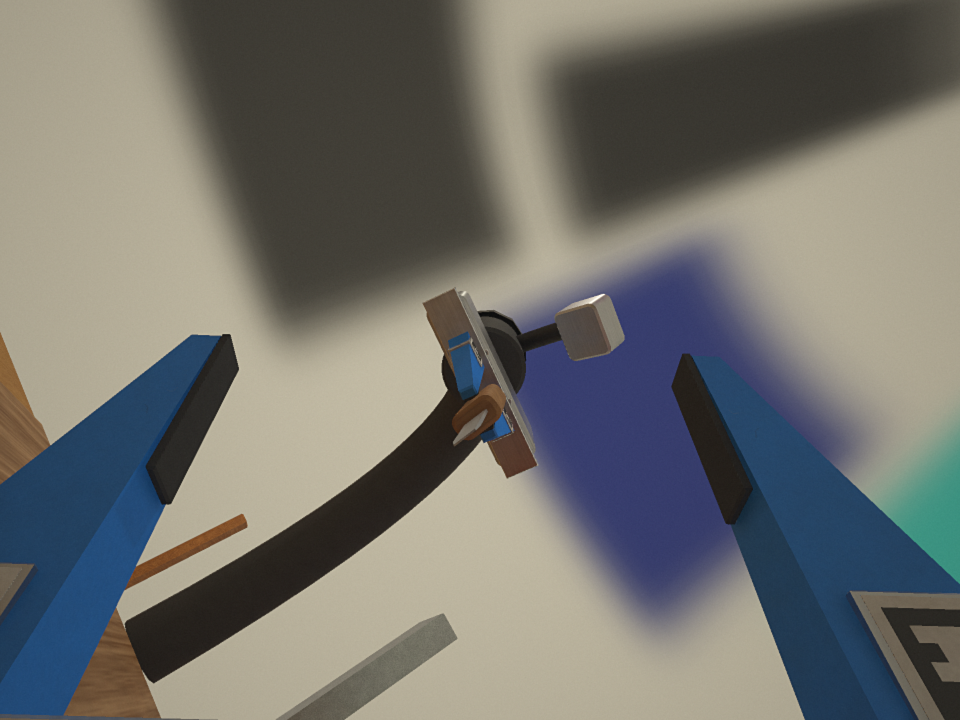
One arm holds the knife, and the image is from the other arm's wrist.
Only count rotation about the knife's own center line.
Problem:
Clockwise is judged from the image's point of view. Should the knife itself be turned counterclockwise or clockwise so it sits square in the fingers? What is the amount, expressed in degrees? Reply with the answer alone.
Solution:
Clockwise, 13.4°
